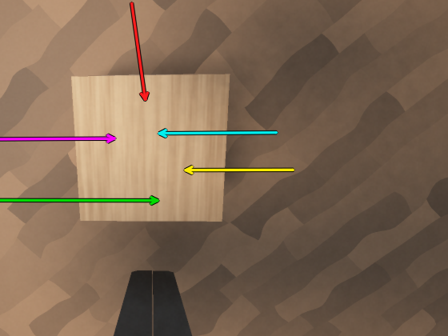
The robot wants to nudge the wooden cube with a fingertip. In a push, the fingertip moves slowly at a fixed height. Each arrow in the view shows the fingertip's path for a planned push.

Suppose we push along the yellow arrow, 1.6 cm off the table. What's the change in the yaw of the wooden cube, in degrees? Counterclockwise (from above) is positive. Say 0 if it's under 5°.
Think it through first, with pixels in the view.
The push goes from (293, 169) to (185, 170).
In the view, it goes mostly left.
The center of mass is at (150, 137).
The push's line passes below the center of mass.
Pushing left, below the center of mass, turns it clockwise.
Answer: -16
